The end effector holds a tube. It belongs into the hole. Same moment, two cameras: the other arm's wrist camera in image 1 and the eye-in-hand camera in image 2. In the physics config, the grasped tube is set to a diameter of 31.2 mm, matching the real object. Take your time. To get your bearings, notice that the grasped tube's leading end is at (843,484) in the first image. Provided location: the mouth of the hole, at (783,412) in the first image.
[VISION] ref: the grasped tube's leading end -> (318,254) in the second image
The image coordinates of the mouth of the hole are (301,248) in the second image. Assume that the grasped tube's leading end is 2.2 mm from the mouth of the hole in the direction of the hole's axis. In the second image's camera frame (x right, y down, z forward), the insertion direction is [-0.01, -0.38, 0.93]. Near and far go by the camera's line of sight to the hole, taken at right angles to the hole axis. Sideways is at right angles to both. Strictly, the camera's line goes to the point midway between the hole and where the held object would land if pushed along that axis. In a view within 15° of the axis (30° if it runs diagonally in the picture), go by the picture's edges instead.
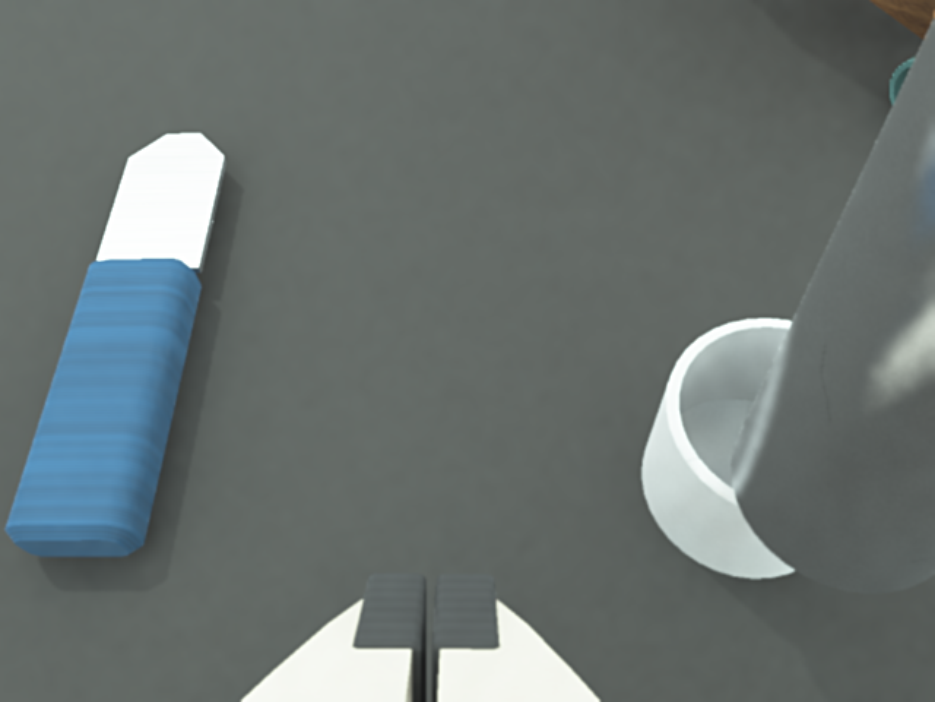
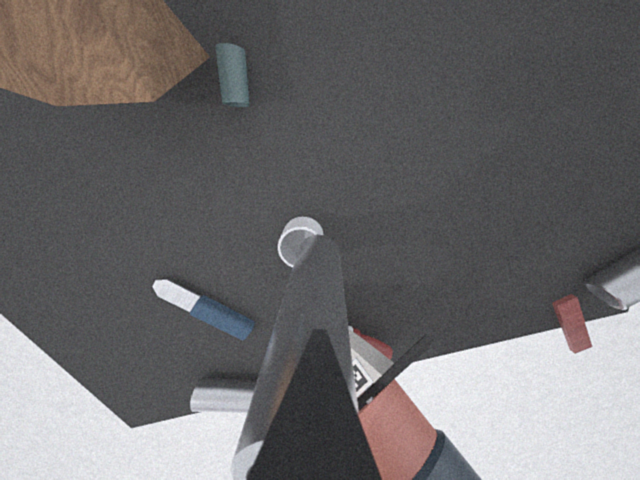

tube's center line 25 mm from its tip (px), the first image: (915,392)
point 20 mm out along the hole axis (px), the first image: (828,341)
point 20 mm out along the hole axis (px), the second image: (298,261)
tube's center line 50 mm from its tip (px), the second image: (315,293)
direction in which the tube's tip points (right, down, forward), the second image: [0.03, -0.37, 0.93]
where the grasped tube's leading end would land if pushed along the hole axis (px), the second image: (318,252)
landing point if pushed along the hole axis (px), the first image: (838,490)

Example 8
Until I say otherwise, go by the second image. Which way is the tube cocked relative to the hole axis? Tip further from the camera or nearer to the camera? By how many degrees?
further, 1 degree

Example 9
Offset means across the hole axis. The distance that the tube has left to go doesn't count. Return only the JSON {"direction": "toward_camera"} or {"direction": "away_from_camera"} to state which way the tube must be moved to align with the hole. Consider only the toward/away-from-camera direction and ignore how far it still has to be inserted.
{"direction": "toward_camera"}

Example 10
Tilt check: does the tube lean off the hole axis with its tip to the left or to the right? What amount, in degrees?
right, 2 degrees

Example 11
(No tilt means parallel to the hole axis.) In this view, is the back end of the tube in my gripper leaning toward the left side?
Yes

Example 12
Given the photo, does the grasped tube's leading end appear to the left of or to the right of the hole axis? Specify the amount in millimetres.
right, 13.6 mm

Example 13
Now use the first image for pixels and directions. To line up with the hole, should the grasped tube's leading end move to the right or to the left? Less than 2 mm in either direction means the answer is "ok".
left

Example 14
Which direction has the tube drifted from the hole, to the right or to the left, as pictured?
It has drifted to the right.
